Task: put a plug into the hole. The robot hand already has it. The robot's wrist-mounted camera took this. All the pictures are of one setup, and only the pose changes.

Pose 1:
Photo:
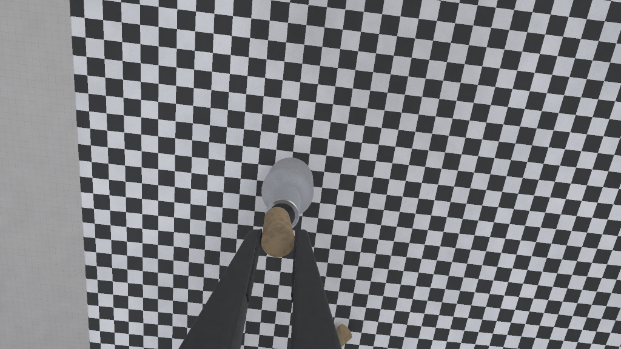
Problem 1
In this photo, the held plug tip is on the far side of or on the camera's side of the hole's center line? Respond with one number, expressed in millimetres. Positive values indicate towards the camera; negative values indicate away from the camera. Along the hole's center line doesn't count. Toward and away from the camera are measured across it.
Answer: 1.9
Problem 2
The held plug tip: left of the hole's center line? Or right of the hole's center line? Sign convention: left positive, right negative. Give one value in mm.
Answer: 1.9
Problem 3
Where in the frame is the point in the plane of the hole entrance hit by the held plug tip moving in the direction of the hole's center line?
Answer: (279, 211)
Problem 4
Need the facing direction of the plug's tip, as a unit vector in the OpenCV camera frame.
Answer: [-0.11, -0.23, 0.97]

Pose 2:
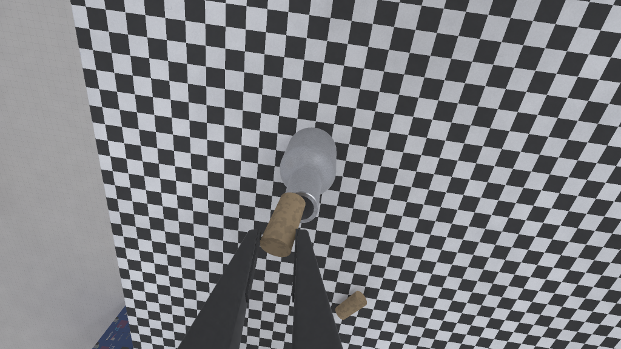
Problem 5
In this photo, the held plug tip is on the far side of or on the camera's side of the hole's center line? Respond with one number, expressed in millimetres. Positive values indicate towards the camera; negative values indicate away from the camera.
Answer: 3.9
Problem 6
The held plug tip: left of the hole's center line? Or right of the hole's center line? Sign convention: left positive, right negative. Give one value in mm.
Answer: 3.8
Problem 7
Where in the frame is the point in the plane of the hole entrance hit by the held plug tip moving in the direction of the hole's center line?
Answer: (293, 198)
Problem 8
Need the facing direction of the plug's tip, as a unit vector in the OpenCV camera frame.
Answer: [0.25, -0.68, 0.68]

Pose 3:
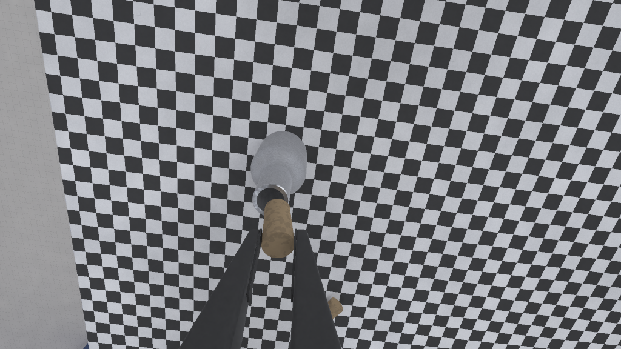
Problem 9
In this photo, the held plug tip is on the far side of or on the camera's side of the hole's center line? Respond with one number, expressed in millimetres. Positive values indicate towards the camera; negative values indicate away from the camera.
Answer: -2.2
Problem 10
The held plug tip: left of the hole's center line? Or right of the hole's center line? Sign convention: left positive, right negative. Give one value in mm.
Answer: -3.9
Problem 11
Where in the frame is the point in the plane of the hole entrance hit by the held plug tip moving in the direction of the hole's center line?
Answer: (277, 206)
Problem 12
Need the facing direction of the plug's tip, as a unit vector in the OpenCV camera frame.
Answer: [-0.10, -0.48, 0.87]

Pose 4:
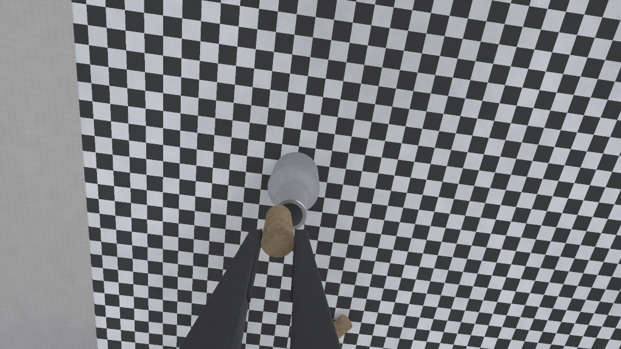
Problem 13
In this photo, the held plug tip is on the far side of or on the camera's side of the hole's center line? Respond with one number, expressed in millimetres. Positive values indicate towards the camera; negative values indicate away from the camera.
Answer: 3.3
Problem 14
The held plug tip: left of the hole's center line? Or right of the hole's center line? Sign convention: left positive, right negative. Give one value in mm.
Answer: 5.1
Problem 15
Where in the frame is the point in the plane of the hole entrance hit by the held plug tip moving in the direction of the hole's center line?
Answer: (280, 207)
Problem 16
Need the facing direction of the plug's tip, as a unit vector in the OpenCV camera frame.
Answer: [-0.07, -0.29, 0.95]

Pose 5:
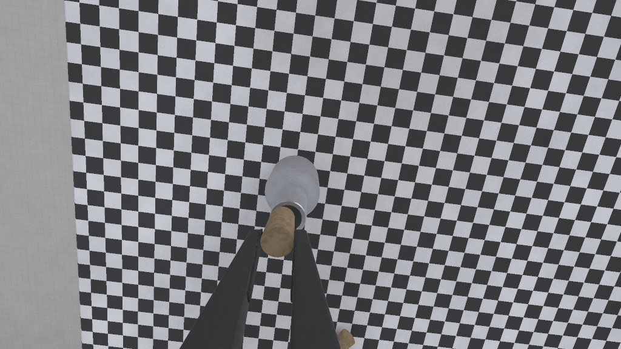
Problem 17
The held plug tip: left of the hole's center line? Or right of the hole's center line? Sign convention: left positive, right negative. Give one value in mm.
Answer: 2.5
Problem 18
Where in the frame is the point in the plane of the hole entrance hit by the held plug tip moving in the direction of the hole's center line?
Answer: (282, 217)
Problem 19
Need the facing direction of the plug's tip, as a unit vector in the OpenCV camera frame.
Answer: [0.00, -0.25, 0.97]
